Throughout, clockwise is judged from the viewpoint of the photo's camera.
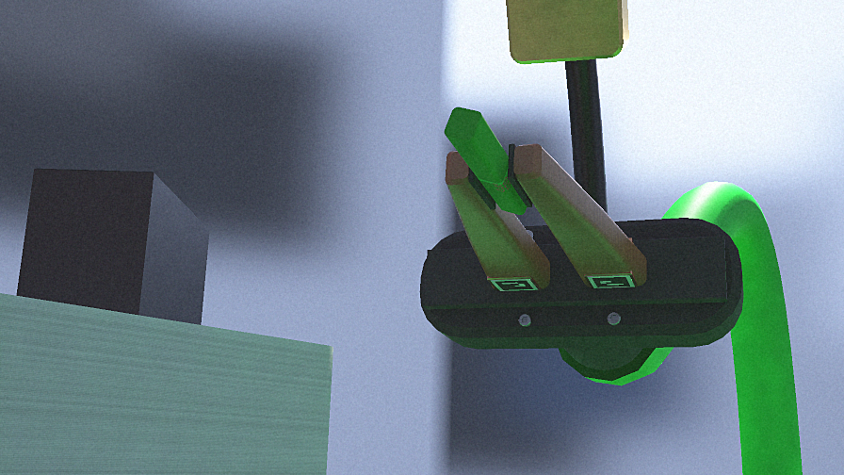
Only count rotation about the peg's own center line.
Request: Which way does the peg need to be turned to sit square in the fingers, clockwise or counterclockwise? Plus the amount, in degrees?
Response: 19 degrees counterclockwise
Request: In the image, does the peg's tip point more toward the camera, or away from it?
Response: toward
